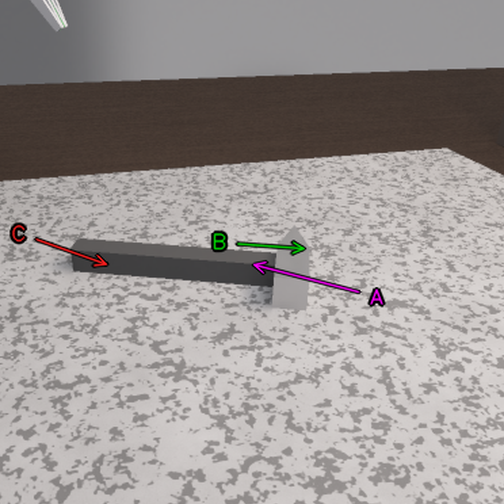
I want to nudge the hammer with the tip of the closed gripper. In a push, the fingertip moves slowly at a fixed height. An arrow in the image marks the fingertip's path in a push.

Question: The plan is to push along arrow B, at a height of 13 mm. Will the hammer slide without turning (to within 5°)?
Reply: No
